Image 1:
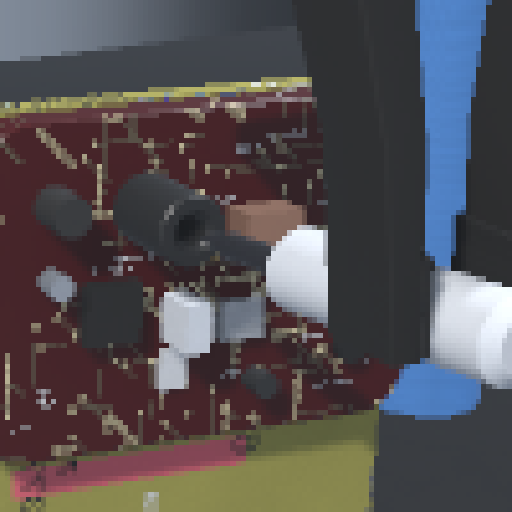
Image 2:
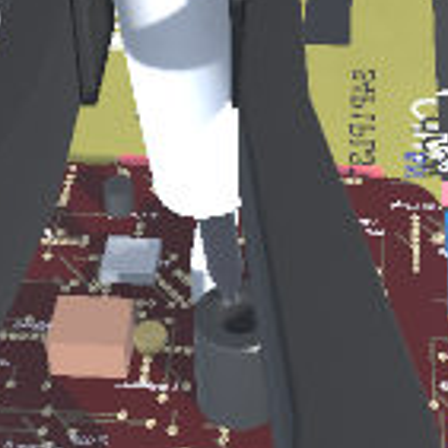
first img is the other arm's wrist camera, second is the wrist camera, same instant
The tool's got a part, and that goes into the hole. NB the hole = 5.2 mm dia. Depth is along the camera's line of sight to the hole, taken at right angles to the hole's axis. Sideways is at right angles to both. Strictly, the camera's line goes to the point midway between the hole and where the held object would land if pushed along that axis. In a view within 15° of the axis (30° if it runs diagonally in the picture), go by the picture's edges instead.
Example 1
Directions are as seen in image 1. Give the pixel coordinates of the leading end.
(203, 237)
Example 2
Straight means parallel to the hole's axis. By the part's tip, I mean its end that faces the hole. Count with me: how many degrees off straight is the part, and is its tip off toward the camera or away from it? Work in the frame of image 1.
3 degrees, toward the camera.
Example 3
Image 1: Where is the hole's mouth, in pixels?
(194, 232)
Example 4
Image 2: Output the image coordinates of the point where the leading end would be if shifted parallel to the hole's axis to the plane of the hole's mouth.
(231, 309)
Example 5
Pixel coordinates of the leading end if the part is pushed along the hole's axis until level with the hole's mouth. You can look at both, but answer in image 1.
(199, 235)
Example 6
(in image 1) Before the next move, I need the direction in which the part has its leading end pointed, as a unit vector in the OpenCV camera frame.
[-0.41, -0.21, 0.89]
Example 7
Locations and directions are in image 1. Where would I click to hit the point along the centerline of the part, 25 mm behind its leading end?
(304, 270)
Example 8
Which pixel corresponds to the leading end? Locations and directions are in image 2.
(231, 302)
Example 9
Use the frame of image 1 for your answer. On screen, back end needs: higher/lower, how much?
Lower, 5°
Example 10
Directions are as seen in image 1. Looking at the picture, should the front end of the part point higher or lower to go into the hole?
higher
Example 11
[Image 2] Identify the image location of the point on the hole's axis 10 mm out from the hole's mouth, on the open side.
(238, 261)
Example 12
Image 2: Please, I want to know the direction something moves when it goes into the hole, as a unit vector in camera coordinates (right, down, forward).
[-0.04, 0.82, 0.57]
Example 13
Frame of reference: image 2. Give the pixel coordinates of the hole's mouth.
(239, 313)
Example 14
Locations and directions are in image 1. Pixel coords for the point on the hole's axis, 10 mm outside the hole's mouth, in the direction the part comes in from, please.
(226, 248)
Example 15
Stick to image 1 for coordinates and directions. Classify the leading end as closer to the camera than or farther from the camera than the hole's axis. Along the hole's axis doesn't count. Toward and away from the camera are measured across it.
Farther
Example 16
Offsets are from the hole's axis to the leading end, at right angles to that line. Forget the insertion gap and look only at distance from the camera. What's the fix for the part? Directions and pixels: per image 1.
Move it toward the camera.
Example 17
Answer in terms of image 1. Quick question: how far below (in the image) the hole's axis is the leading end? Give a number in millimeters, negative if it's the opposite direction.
0.0
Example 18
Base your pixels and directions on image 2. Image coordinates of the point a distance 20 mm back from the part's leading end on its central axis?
(212, 199)
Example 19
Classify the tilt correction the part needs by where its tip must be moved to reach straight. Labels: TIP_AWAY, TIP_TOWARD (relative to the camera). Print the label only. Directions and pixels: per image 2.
TIP_TOWARD
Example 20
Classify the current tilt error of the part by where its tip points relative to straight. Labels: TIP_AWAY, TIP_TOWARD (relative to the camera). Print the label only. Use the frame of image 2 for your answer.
TIP_AWAY
